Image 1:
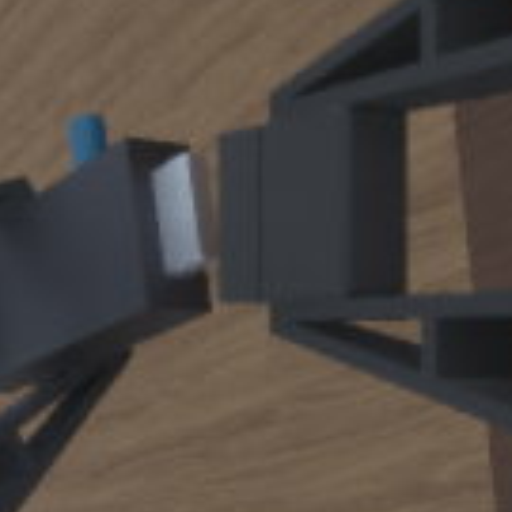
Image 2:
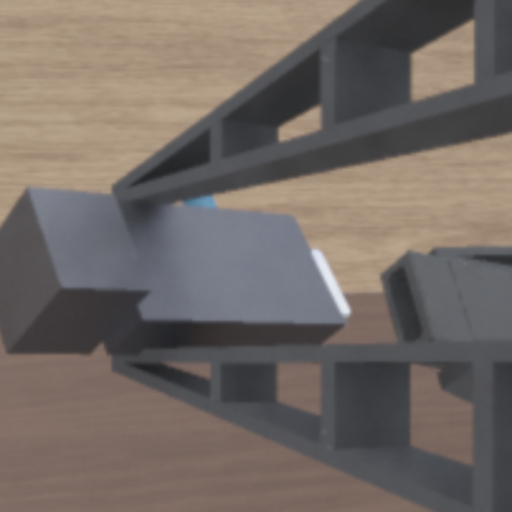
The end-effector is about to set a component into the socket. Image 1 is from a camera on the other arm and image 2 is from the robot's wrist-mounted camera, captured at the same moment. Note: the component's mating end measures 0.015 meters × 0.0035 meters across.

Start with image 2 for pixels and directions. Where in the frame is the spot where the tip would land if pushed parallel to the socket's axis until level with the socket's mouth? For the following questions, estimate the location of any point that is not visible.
(390, 300)
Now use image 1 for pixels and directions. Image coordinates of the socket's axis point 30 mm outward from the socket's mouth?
(120, 236)
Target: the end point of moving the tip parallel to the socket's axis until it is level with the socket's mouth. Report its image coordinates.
(265, 195)
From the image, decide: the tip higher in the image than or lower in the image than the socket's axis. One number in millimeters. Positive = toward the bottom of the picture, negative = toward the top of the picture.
-2.6
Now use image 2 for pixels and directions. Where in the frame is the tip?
(329, 286)
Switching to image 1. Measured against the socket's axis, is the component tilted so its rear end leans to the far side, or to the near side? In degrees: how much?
near side, 8°
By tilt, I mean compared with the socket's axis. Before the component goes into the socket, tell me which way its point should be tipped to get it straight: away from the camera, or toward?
Toward
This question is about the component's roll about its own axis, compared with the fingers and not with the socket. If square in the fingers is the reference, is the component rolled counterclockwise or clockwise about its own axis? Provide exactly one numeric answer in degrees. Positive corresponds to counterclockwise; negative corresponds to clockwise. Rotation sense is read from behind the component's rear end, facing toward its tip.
+31
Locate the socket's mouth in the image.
(245, 219)
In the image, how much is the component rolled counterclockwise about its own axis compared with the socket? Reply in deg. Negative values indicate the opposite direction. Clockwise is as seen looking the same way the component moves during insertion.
+1
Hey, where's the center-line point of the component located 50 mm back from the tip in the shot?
(9, 310)
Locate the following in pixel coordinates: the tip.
(203, 205)
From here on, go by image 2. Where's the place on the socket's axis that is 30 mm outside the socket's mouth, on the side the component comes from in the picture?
(262, 273)
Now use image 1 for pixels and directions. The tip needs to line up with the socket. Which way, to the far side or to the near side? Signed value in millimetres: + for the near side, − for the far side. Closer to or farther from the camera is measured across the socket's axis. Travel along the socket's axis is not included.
+3.3
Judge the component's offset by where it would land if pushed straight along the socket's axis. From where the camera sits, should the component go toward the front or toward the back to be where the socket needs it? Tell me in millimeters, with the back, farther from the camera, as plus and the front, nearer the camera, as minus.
-3.3 mm
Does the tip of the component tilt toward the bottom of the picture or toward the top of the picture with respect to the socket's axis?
up
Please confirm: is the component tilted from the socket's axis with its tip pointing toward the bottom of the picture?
no
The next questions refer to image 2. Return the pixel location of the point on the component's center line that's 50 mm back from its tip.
(108, 276)
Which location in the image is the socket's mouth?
(404, 305)
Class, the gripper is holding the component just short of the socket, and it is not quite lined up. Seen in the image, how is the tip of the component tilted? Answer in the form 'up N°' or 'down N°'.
up 7°
